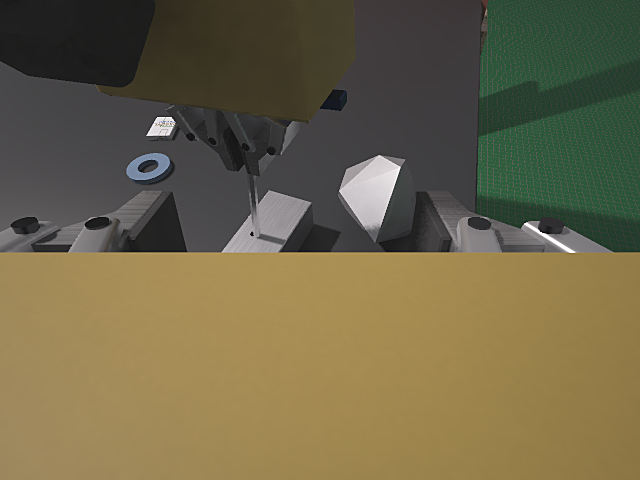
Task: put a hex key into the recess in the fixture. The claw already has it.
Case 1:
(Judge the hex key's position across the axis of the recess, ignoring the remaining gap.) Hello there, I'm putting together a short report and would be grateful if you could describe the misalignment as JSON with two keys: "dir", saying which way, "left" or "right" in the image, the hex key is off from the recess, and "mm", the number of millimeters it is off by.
{"dir": "right", "mm": 2.4}

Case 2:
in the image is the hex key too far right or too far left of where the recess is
too far right

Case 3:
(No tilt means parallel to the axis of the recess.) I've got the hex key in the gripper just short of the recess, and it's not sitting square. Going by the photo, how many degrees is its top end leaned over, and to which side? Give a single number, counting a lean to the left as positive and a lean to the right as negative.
-6°

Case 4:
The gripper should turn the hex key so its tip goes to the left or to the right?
So the tip goes to the right.

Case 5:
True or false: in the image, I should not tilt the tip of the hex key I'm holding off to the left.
True

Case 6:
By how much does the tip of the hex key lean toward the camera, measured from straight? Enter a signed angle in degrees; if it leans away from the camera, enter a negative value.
-3°

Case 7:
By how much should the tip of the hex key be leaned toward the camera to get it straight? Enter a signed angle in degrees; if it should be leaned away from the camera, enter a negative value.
3°

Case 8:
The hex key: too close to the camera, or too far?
Too close

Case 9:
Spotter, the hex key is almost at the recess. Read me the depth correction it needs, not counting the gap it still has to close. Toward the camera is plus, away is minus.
-2.6 mm

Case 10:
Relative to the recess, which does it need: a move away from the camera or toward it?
away
